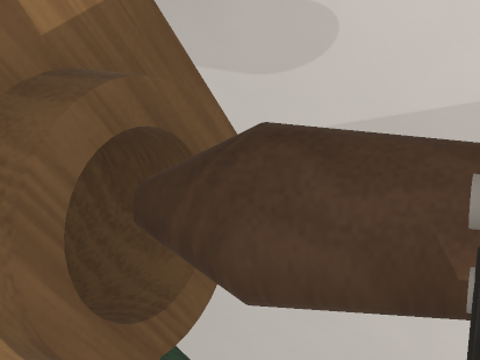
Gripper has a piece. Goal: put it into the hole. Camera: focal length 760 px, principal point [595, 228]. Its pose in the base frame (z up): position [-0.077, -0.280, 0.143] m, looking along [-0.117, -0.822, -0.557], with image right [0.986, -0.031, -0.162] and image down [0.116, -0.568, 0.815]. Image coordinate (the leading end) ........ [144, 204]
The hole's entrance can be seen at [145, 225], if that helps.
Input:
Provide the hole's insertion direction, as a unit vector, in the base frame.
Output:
[-1.00, 0.00, 0.00]
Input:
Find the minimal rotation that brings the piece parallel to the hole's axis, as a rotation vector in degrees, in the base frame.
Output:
[0, -9, 10]
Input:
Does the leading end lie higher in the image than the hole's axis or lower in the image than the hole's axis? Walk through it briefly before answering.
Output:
Leading end at [144, 204], hole at [145, 225]
Gap along the axis ≈ 3.1 mm
Pushed straight in, it lands at [120, 201]
Its miss has a component of 20.8 px toward the top of the picture
Scale that way ≈ 8.03 px/mm
Offset = 20.8 / 8.03 = 2.6 mm
Final answer: higher
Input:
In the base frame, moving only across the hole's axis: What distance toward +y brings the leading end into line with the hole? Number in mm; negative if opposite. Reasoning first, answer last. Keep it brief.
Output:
Move toward the bottom of the picture ≈ 2.6 mm, along [0.00, -0.51, 0.86]
Move further from the camera ≈ 4.8 mm, along [0.00, -0.86, -0.51]
y: 2.6 × -0.51 + 4.8 × -0.86 = -5.5 mm
Final answer: -5.5
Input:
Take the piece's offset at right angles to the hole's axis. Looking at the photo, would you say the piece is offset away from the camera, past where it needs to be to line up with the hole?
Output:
No
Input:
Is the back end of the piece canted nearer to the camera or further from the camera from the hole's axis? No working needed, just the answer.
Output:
further
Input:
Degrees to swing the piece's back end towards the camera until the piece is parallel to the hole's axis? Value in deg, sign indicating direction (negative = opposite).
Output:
+14
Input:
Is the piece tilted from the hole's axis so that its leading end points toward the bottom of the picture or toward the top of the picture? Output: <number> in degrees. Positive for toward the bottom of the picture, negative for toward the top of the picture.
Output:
+3
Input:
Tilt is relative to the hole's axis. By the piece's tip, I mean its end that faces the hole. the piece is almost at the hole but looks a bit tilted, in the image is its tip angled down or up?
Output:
its tip is angled down.
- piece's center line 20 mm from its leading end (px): [315, 218]
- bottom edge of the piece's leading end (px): [141, 228]
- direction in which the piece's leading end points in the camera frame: [-0.99, -0.08, -0.13]
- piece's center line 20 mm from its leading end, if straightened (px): [299, 223]
